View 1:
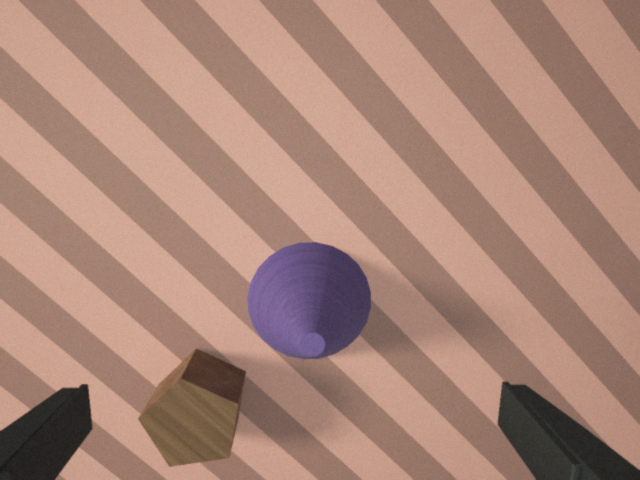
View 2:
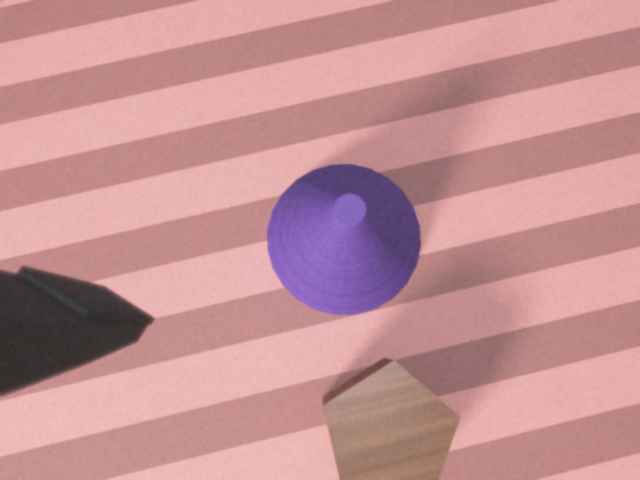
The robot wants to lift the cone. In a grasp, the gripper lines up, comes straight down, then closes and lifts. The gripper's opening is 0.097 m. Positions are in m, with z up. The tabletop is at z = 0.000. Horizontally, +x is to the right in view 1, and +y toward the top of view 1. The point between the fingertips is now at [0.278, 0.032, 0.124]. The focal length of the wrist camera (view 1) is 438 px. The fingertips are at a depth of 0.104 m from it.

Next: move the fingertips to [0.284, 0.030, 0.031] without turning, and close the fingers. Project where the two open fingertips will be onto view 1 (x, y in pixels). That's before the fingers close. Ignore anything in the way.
[203, 288] and [420, 288]

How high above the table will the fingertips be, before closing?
0.031 m

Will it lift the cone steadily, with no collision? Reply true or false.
false
